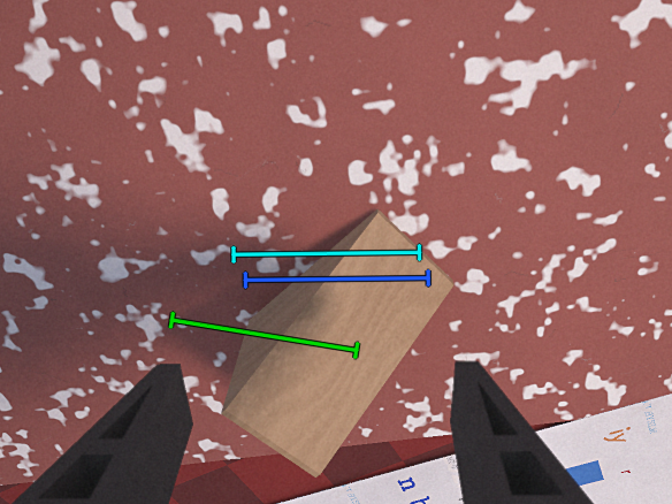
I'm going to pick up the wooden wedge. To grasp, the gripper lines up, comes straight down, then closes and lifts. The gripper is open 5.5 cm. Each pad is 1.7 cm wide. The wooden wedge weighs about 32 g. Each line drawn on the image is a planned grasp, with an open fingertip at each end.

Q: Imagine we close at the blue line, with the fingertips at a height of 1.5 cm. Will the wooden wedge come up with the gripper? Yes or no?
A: No
